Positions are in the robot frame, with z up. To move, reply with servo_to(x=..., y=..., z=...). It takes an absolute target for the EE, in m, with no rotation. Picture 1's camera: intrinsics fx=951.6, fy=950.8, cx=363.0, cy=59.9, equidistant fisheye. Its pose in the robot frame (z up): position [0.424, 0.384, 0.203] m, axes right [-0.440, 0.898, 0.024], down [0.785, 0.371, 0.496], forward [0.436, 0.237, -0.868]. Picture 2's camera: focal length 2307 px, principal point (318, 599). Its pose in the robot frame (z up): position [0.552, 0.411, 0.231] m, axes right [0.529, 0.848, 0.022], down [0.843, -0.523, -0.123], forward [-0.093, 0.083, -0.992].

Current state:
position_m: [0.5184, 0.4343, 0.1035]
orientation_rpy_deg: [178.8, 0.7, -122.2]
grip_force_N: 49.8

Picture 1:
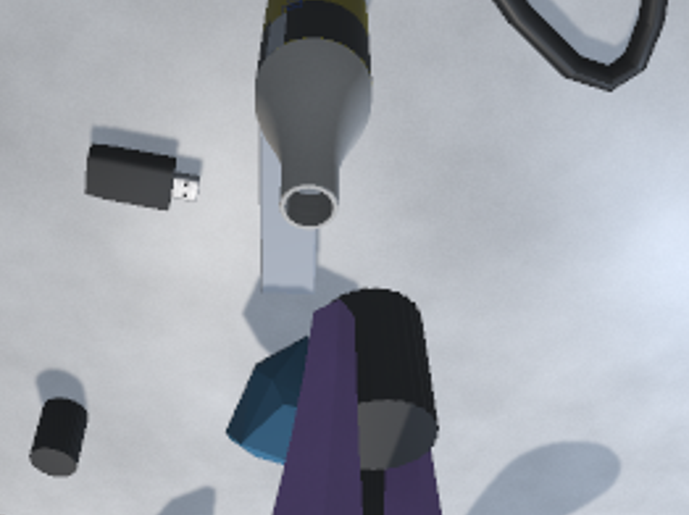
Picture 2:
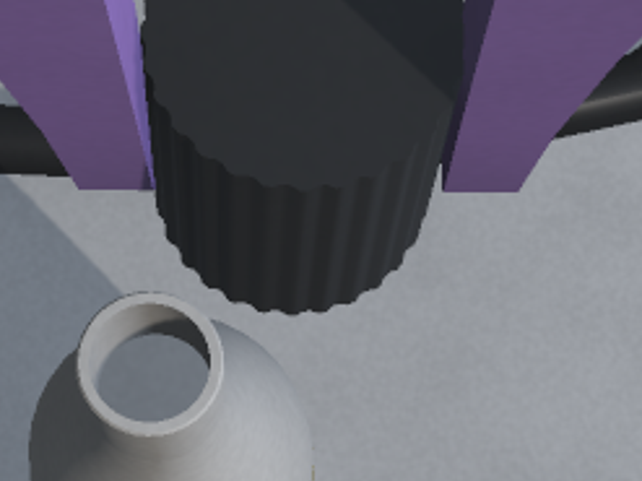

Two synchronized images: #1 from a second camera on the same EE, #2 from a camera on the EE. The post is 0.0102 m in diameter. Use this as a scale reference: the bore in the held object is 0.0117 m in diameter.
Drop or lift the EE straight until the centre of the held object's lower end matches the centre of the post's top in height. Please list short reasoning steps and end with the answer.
Now at [0.5184, 0.4343, 0.1035]
Move by [0.0000, 0.0000, -0.0232]
x: 0.5184 + 0.0000 = 0.5184
y: 0.4343 + 0.0000 = 0.4343
z: 0.1035 - 0.0232 = 0.0803
Answer: servo_to(x=0.5184, y=0.4343, z=0.0803)

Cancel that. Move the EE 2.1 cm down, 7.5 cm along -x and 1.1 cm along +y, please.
servo_to(x=0.4434, y=0.4453, z=0.0825)

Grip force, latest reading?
49.8 N
